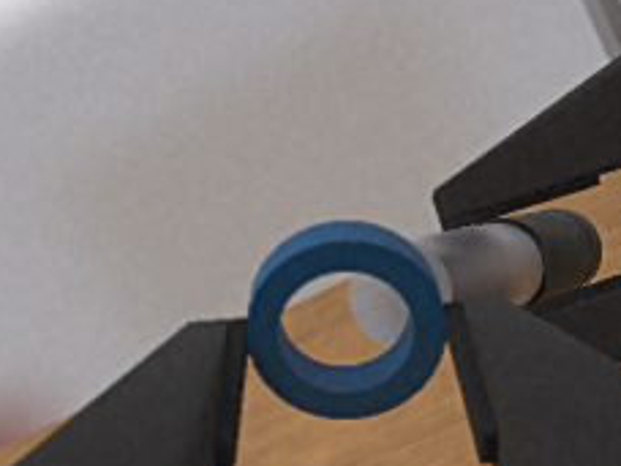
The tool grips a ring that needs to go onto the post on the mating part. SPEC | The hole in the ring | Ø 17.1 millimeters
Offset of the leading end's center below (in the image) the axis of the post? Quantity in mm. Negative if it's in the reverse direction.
-0.1
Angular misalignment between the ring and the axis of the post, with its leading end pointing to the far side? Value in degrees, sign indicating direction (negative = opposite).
22
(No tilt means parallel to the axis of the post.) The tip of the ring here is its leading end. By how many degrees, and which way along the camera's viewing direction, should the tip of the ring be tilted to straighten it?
22° toward the camera
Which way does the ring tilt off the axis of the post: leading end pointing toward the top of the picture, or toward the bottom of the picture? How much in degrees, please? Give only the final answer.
Up, 25°
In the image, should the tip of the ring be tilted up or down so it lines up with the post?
down
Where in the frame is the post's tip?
[399, 294]
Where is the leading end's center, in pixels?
[343, 309]
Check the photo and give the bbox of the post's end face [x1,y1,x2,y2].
[348, 239, 452, 349]
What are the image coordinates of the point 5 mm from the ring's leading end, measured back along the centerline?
[345, 325]
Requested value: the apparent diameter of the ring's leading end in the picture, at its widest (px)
191 px
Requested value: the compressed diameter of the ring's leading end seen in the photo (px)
171 px
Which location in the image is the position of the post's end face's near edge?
[450, 281]
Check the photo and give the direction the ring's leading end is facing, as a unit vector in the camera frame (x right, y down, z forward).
[0.08, -0.45, 0.89]
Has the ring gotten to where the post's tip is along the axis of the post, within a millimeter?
No
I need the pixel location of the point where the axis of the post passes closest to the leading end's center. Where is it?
[344, 309]
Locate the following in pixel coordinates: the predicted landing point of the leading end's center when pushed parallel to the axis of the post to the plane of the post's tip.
[398, 294]
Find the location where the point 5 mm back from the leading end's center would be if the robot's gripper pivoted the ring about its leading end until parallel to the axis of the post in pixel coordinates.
[326, 313]
